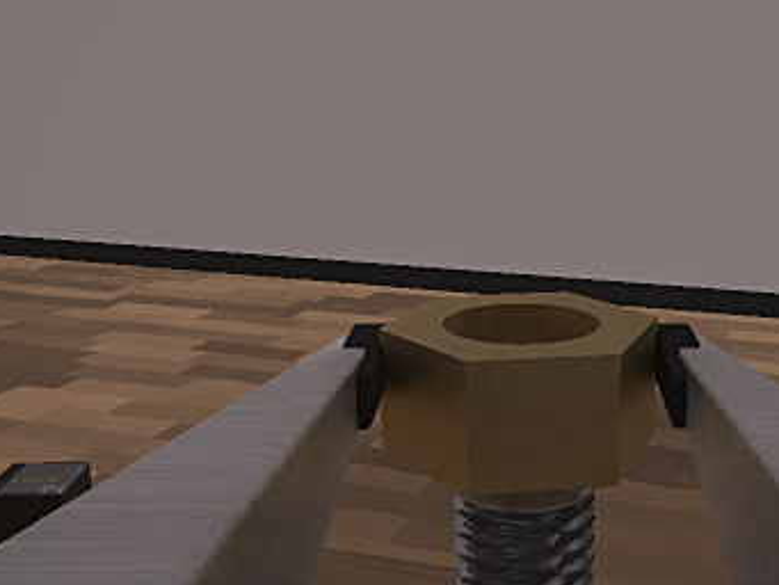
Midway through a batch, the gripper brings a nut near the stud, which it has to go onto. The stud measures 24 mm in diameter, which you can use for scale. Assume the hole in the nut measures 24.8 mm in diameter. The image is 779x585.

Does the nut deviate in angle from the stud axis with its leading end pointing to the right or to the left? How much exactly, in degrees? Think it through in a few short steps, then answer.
Leading end at [521, 444]
20 mm back along its center line: [521, 325]
If it were straight, that would be at [521, 325]
The difference has a component of 0.0 px to the left
At about 6.38 px/mm, that's 0.0 / 6.38 = 0.0 mm
Its upper end leans asin(0.0 / 20) = 0° that way
So: 0°

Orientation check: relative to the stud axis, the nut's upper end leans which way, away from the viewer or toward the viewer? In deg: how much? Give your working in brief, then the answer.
If it were straight, the nut would be seen about 69° from end-on
It's seen about 69° from end-on
Its upper end leans 69 - 69 = 0°
So: 0°

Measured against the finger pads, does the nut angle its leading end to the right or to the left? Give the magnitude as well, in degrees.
0°

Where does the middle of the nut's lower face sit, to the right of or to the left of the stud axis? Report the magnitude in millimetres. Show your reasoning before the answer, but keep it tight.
Leading end at [521, 444], stud at [524, 475]
Gap along the axis ≈ 6.1 mm
Pushed straight on, it lands at [521, 479]
Its miss has a component of 2.6 px to the left
Scale that way ≈ 6.11 px/mm
Offset = 2.6 / 6.11 = 0.4 mm
So: left, 0.4 mm

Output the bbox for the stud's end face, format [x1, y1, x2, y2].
[458, 451, 590, 503]

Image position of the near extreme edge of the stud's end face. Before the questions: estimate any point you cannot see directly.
[524, 503]

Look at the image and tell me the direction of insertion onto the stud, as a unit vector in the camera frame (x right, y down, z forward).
[0.00, 0.97, 0.26]

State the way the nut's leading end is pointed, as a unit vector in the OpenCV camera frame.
[0.00, 0.97, 0.26]
